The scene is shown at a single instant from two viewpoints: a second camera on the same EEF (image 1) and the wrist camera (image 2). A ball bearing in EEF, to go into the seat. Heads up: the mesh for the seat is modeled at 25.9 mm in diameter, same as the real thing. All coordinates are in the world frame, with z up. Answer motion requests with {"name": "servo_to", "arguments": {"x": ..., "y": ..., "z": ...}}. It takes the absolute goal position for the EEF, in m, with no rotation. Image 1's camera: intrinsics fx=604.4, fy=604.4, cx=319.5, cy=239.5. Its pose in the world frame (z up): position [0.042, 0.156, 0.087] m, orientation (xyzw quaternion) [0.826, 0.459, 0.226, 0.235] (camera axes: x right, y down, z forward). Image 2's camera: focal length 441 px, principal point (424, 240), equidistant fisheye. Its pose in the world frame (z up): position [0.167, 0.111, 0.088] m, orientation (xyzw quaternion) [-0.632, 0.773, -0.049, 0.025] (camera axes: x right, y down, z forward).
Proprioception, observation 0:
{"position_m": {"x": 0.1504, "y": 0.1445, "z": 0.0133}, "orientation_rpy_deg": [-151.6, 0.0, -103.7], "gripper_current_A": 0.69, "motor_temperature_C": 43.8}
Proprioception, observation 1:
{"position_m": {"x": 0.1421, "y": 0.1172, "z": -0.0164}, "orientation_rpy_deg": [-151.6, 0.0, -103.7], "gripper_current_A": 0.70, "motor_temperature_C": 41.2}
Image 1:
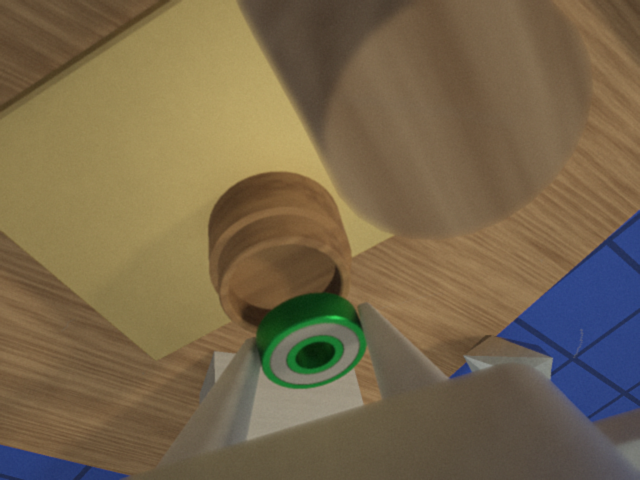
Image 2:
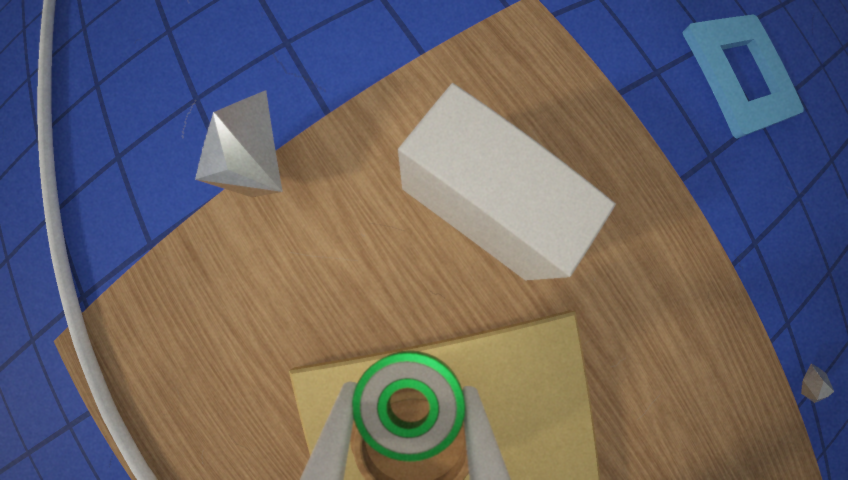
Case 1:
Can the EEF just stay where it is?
{"name": "servo_to", "arguments": {"x": 0.1421, "y": 0.1172, "z": -0.0164}}
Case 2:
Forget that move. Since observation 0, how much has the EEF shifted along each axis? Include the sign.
{"x": -0.0083, "y": -0.0273, "z": -0.0297}
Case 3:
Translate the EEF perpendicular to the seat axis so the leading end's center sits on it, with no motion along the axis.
{"name": "servo_to", "arguments": {"x": 0.1294, "y": 0.1189, "z": -0.0164}}
